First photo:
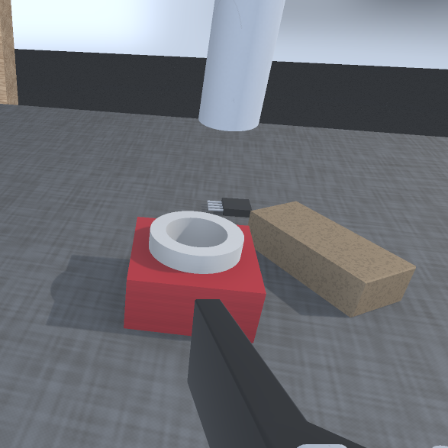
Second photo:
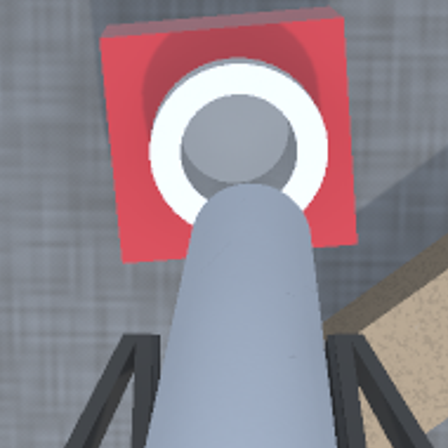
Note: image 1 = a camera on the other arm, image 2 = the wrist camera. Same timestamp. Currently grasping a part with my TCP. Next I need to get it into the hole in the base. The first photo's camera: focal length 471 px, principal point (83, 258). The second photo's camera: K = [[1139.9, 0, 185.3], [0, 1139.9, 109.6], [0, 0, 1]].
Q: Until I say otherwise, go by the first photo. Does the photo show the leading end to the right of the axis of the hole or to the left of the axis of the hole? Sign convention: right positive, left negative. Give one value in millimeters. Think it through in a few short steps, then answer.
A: Leading end at (228, 120), hole at (196, 231)
Gap along the axis ≈ 45.2 mm
Pushed straight in, it lands at (209, 233)
Its miss has a component of 13.1 px right
Scale that way ≈ 2.56 px/mm
Offset = 13.1 / 2.56 = 5.1 mm
Final answer: 5.1
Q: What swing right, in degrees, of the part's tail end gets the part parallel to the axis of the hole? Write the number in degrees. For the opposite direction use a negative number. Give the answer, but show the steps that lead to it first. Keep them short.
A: Leading end at (228, 120)
30 mm back along its center line: (244, 26)
If it were straight, that would be at (244, 25)
The difference has a component of 0.9 px right
At about 3.32 px/mm, that's 0.9 / 3.32 = 0.3 mm
Its tail end leans asin(0.3 / 30) = 1° that way, so its leading end points left
Final answer: -1
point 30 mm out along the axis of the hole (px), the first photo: (207, 160)
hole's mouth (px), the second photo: (238, 151)
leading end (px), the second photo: (250, 241)
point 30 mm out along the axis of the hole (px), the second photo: (246, 189)
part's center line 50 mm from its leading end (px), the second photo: (245, 362)
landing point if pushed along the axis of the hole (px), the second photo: (238, 175)
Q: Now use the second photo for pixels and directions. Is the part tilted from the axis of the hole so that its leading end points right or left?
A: right
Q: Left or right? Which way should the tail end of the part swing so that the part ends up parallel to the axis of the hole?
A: right
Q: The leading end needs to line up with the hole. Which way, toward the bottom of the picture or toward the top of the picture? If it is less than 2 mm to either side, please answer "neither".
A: up
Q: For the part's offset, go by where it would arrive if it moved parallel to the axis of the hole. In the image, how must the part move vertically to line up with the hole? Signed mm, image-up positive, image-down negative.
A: +5.1 mm
